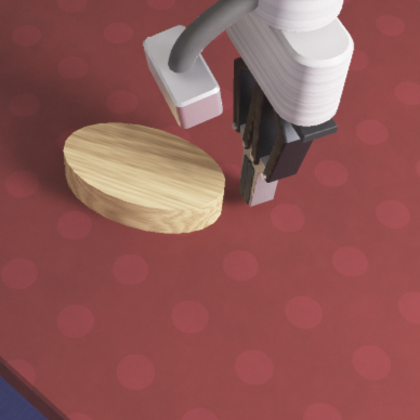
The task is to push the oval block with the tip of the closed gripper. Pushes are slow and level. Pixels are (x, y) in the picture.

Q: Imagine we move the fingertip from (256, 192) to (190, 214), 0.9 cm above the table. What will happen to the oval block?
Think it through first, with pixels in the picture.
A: In the picture, it goes mostly left.
The center of mass is at (143, 177).
The push's line passes below the center of mass.
Pushing left, below the center of mass, turns it clockwise.
Answer: It slides, and turns clockwise by about 20° (seen from above).
